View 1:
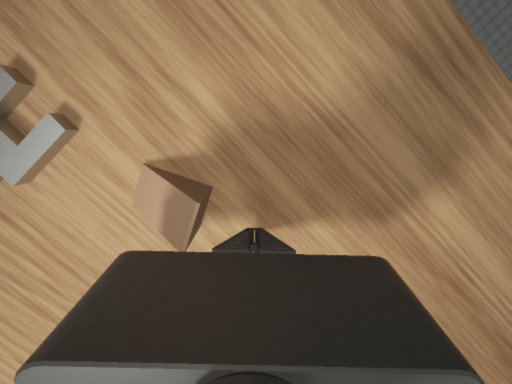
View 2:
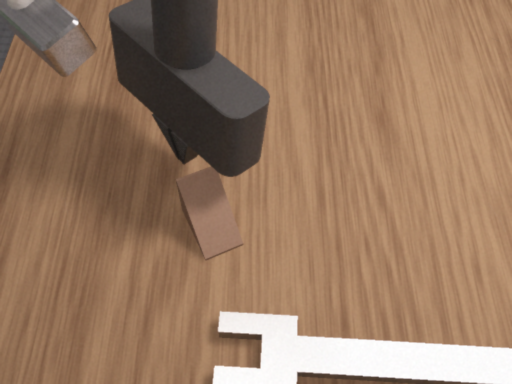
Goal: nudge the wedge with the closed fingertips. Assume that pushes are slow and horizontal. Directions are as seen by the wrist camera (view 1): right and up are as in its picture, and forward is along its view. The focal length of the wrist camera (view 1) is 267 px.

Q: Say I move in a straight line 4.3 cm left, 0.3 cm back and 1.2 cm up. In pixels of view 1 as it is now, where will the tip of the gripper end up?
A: [191, 219]

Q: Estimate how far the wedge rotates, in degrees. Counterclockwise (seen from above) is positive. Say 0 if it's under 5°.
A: -11
